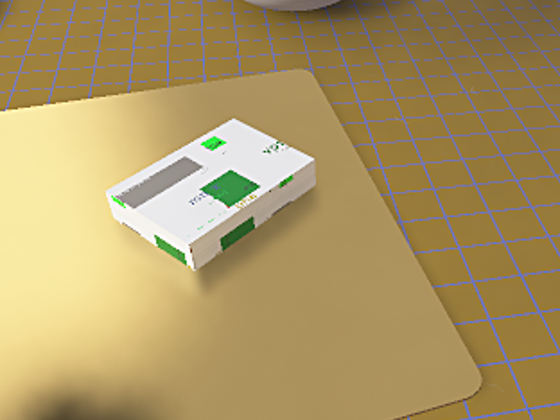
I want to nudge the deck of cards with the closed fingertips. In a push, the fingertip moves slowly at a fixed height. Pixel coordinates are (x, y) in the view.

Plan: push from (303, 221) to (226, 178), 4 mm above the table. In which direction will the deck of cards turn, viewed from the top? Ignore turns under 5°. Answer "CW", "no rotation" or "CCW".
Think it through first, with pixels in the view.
In the view, it goes mostly left.
The center of mass is at (215, 187). Projected to the push's height, it's at (217, 194).
The push's line passes above the center of mass.
Pushing left, above the center of mass, turns it counterclockwise.
Answer: CCW
